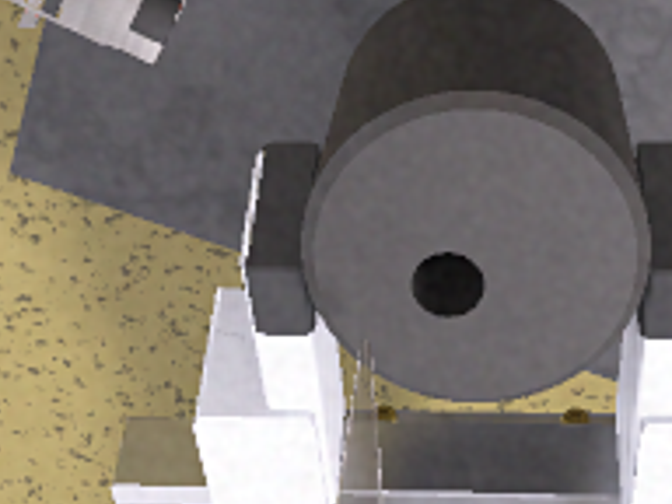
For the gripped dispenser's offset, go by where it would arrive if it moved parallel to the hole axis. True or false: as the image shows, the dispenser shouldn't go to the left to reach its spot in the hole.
True
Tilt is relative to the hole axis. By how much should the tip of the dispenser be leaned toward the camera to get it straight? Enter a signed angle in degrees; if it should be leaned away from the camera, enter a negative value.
2°
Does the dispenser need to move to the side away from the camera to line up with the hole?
No
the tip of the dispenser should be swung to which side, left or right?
right
